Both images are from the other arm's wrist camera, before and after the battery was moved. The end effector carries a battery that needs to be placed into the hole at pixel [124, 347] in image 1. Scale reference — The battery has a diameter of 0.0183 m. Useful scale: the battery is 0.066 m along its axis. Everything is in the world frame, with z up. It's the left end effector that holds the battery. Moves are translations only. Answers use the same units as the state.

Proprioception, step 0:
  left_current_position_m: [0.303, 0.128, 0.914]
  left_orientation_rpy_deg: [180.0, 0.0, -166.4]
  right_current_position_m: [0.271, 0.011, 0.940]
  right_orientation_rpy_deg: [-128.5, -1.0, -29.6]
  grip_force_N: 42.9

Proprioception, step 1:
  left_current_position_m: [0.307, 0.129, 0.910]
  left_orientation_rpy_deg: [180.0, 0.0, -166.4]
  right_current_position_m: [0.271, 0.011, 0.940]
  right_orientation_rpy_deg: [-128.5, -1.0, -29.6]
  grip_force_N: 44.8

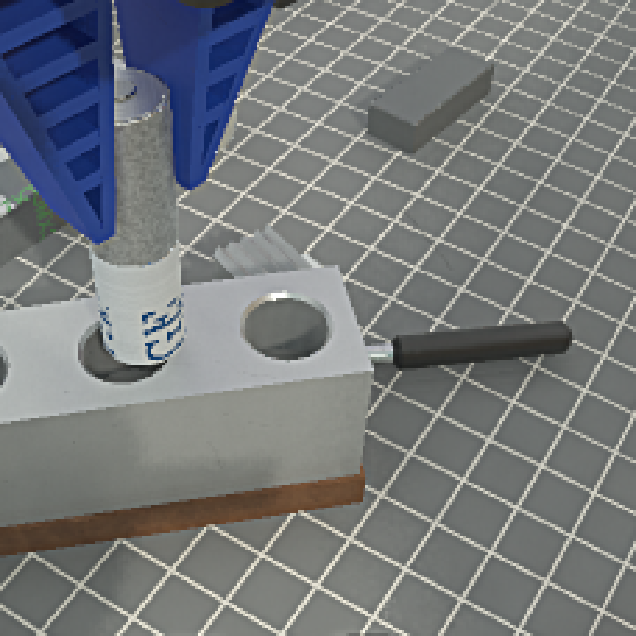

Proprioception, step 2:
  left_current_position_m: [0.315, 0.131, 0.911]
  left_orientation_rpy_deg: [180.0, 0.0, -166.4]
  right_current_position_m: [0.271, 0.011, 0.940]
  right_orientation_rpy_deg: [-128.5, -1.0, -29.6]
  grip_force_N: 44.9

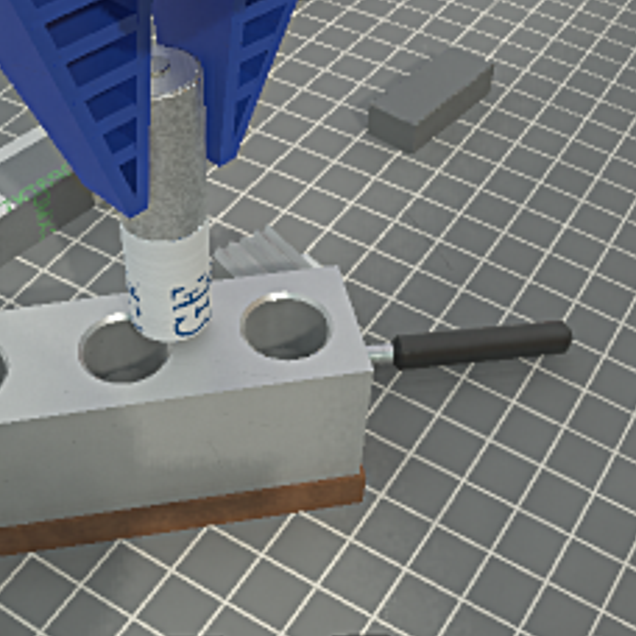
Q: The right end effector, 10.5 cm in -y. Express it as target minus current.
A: [0.000, -0.105, 0.000]
